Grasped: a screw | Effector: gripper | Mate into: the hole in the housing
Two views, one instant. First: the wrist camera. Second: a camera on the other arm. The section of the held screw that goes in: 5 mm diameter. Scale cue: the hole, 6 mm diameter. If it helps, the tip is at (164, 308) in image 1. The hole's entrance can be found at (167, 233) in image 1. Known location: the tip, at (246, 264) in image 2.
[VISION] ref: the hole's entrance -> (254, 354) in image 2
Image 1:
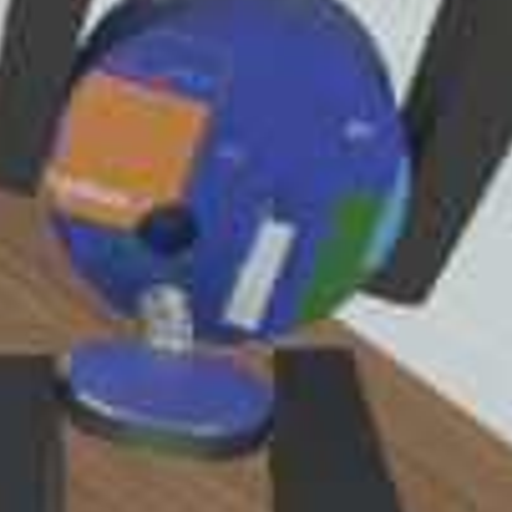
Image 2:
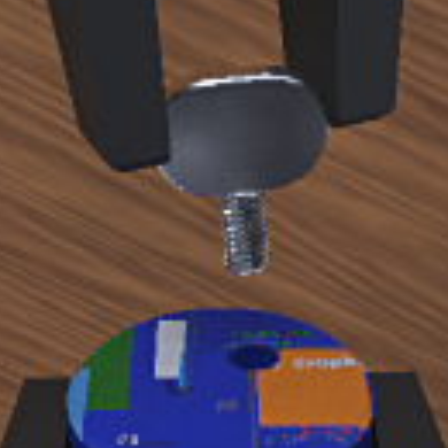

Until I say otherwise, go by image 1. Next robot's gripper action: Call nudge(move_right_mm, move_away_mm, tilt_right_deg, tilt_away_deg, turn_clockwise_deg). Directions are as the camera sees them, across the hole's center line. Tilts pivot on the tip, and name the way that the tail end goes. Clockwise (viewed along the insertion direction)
nudge(-0.4, -2.4, -3, 0, 0)

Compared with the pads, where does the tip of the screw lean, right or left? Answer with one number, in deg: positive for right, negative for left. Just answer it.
0.0
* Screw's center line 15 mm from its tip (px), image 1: (166, 390)
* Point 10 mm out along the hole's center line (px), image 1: (162, 280)
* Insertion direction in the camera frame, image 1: [0.07, -0.52, 0.85]
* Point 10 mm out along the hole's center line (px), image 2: (254, 282)
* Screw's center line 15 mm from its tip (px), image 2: (239, 143)
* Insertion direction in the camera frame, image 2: [0.01, 0.80, 0.61]
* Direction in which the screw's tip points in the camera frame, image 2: [0.06, 0.78, 0.62]
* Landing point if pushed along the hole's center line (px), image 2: (246, 343)
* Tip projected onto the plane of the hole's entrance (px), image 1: (168, 255)

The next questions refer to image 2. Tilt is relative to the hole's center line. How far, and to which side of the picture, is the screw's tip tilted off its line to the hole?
2.8° to the right

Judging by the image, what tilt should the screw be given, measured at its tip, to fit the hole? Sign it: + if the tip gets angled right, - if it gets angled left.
-2.8°

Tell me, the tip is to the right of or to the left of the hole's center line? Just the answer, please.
Left
